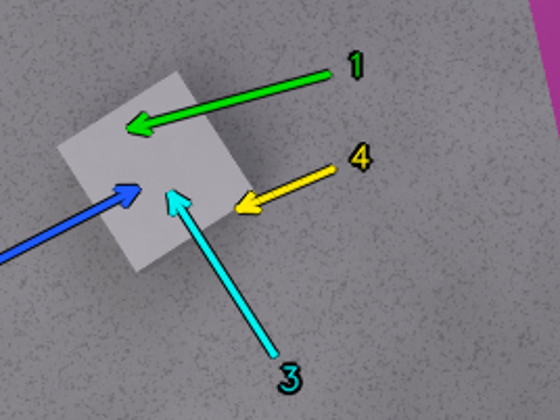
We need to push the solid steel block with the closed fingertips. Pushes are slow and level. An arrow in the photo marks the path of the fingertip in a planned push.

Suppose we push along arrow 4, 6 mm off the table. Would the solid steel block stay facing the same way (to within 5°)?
No.

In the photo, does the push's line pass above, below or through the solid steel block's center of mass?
Below it

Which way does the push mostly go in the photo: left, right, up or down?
left
